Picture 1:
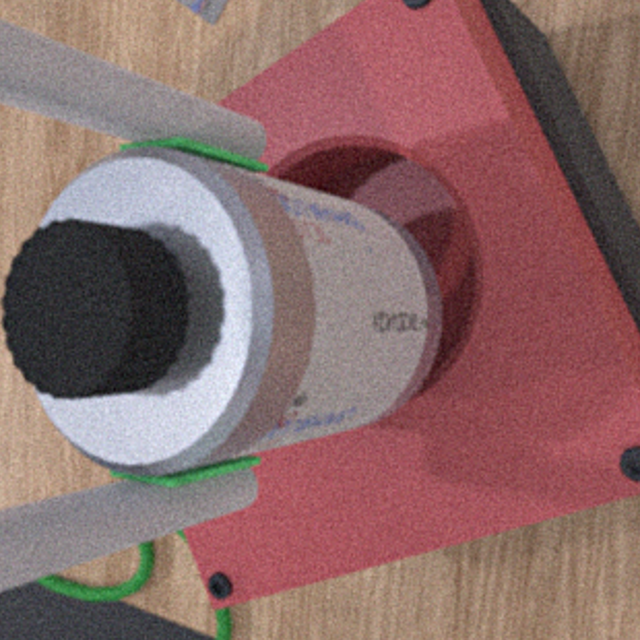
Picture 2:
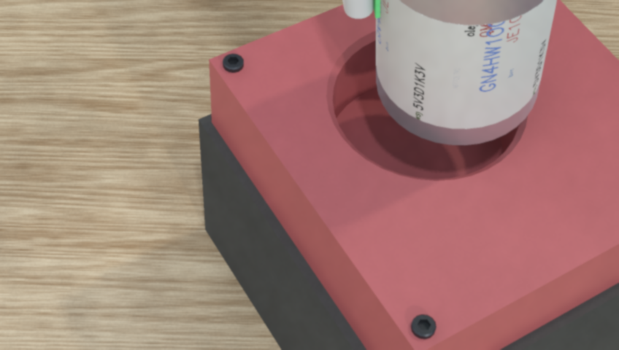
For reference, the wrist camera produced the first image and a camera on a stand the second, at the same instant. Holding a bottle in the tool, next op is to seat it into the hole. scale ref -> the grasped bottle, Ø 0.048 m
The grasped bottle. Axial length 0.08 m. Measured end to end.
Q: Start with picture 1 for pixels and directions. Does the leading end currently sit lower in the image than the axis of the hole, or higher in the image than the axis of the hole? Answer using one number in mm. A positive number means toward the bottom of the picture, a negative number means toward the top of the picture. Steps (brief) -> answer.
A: Leading end at [336, 315], hole at [343, 275]
Gap along the axis ≈ 5.4 mm
Pushed straight in, it lands at [347, 313]
Its miss has a component of 37.8 px toward the bottom of the picture
Scale that way ≈ 4.55 px/mm
Offset = 37.8 / 4.55 = 8.3 mm
Answer: 8.3

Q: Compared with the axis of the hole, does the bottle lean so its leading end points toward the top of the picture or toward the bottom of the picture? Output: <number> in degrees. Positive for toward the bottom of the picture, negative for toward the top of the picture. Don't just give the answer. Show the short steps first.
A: Leading end at [336, 315]
50 mm back along its center line: [198, 312]
If it were straight, that would be at [205, 343]
The difference has a component of 31.9 px toward the top of the picture
At about 6.16 px/mm, that's 31.9 / 6.16 = 5.2 mm
Its tail end leans asin(5.2 / 50) = 6° that way, so its leading end points toward the bottom of the picture
Answer: 6

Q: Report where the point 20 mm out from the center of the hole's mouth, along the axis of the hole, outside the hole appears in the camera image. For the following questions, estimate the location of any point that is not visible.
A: [301, 280]

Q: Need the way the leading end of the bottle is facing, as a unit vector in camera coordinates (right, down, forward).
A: [0.54, 0.02, 0.84]

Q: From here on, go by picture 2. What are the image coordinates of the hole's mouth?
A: [427, 97]

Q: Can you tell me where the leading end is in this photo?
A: [456, 82]

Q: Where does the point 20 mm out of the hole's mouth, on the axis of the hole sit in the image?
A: [436, 53]

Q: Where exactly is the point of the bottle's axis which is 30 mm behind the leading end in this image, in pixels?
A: [463, 16]

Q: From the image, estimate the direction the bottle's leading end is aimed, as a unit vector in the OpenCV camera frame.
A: [0.05, 0.54, 0.84]

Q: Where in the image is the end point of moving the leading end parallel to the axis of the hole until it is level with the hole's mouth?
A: [453, 94]

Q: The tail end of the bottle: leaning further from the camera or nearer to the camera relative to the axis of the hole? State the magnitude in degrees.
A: nearer, 4 deg

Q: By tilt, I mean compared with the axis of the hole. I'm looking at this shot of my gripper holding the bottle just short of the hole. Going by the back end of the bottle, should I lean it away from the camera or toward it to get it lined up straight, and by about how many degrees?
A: Away from the camera, 4°
